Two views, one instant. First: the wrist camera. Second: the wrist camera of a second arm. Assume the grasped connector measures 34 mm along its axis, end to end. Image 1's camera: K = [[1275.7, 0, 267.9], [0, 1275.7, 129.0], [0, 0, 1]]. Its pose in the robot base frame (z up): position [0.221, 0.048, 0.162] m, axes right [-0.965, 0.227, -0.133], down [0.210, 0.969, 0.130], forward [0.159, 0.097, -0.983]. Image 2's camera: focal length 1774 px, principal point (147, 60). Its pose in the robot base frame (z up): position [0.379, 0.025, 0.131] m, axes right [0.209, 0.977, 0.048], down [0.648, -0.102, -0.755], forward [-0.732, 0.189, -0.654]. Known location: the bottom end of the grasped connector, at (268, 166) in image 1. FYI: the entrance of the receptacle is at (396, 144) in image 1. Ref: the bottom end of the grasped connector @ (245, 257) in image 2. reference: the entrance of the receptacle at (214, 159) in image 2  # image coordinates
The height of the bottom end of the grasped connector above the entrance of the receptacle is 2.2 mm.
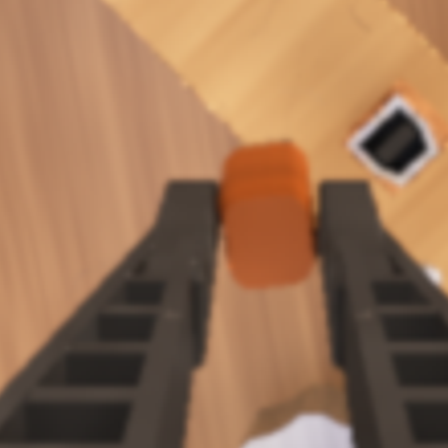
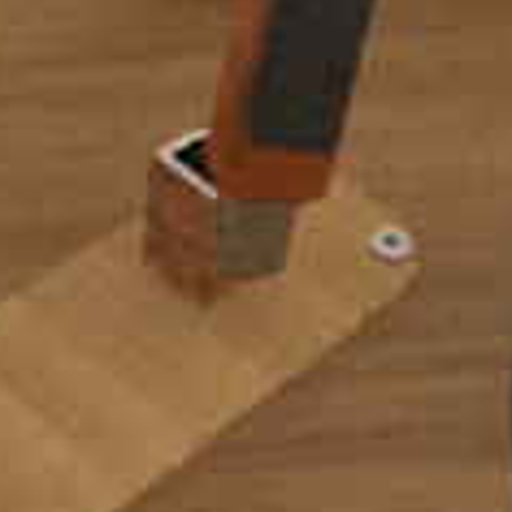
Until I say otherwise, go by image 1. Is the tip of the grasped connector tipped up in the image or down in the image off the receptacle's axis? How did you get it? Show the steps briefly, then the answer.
Tip at (268, 166)
30 mm back along its center line: (268, 231)
If it were straight, that would be at (234, 206)
The difference has a component of 24.9 px down in the image
At about 8.32 px/mm, that's 24.9 / 8.32 = 3.0 mm
Its rear end leans asin(3.0 / 30) = 6° that way, so its tip points up in the image
So: Up

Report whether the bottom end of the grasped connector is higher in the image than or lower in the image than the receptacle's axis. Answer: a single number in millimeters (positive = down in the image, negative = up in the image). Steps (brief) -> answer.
Tip at (268, 166), receptacle at (396, 144)
Gap along the axis ≈ 2.2 mm
Pushed straight in, it lands at (270, 163)
Its miss has a component of 22.1 px down in the image
Scale that way ≈ 6.98 px/mm
Offset = 22.1 / 6.98 = 3.2 mm
So: +3.2

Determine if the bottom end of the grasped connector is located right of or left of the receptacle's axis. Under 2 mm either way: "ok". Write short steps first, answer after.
Tip at (268, 166), receptacle at (396, 144)
Gap along the axis ≈ 2.2 mm
Pushed straight in, it lands at (270, 163)
Its miss has a component of 125.5 px left
Scale that way ≈ 7.04 px/mm
Offset = 125.5 / 7.04 = 17.8 mm
So: Left

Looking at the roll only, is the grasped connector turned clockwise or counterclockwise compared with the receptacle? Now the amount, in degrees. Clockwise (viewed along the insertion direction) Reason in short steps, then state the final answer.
Across its tip, its midline runs from (240, 169) to (296, 162)
Matched to the receptacle, that would run from (248, 185) to (288, 146)
So it's rolled about 38° clockwise
So: Clockwise, 38 degrees

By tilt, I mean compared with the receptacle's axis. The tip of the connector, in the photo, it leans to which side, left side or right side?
left

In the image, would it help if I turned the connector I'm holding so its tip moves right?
Yes
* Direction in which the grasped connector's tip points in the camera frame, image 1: [0.00, -0.23, 0.97]
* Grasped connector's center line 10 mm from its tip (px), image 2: (262, 186)
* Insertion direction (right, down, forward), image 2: [-0.05, 0.75, 0.65]
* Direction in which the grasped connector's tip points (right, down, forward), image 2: [-0.15, 0.83, 0.54]
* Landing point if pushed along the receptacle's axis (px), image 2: (243, 270)
